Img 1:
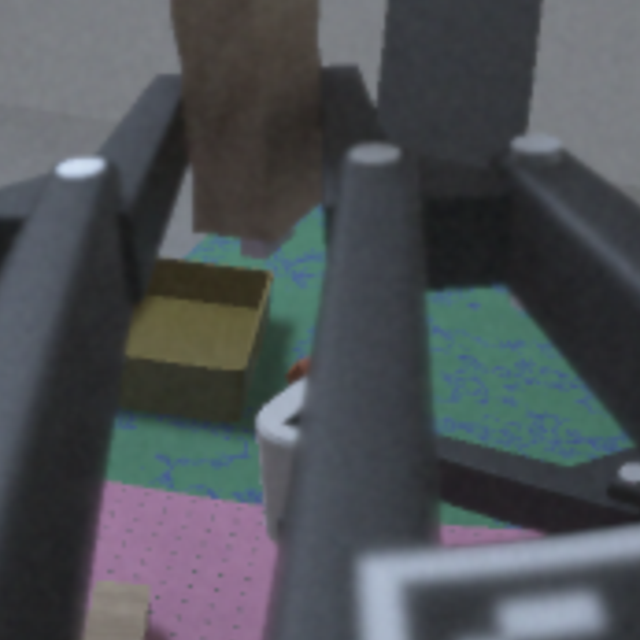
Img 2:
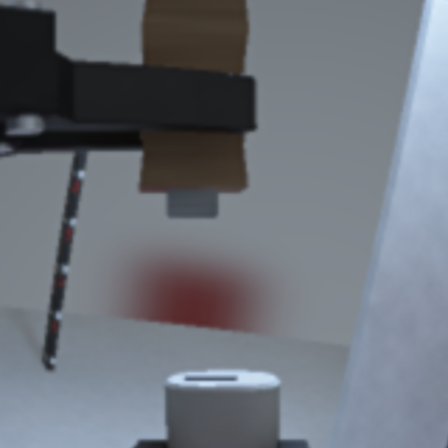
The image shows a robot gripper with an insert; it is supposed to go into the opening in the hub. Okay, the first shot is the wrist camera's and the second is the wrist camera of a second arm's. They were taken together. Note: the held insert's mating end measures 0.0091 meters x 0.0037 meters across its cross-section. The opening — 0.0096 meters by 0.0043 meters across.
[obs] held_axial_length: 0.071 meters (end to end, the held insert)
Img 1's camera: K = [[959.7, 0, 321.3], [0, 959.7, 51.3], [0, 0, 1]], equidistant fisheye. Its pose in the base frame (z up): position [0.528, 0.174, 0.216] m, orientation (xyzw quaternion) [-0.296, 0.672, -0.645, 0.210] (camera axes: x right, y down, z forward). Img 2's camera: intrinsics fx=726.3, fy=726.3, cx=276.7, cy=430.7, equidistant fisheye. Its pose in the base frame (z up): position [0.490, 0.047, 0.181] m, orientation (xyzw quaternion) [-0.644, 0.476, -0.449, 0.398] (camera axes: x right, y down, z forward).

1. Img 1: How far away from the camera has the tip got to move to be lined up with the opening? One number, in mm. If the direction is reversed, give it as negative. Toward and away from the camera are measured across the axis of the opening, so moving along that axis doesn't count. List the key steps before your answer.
Img 1: tip at x=269, y=246, opening at x=311, y=412
Img 2: tip at x=191, y=218, opening at x=210, y=378
Let g be the gap along the axis, d the offset away from img 1's camera, and s the offset to the right in img 1
s ≈ -4.7 mm
In img 1 it looks 23.2 mm out along the axis: 0.82 g + 0.57 d + 0.01 s = 23.2
In img 2 it looks -3.0 mm across the axis (right is positive): 0.85 d + 0.53 s = -3.0
Solving: g = 28.8 mm, d = -0.6 mm
Answer: 0.6
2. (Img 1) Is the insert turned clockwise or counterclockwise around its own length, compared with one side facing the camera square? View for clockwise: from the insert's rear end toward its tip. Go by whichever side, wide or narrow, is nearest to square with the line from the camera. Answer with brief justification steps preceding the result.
Across its tip, its midline runs from x=257, y=244 to x=280, y=247
Square to the camera, that would run from x=256, y=247 to x=281, y=244
So it's rolled about 29° clockwise
Answer: clockwise
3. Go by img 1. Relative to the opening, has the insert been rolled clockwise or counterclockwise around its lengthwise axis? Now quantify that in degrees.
counterclockwise, 10°
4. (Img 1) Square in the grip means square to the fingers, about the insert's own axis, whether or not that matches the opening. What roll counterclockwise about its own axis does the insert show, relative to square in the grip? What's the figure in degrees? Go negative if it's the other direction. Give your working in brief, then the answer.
Across its tip, its midline runs from x=257, y=244 to x=280, y=247
Square in the fingers, that would run from x=256, y=246 to x=281, y=245
So it's rolled about 24° clockwise
Answer: -24
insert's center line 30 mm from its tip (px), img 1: x=250, y=32
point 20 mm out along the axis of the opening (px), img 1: x=305, y=297
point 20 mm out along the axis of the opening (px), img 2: x=209, y=266
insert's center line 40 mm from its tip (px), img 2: x=193, y=8
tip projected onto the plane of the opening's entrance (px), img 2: x=194, y=375
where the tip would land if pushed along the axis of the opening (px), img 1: x=280, y=416
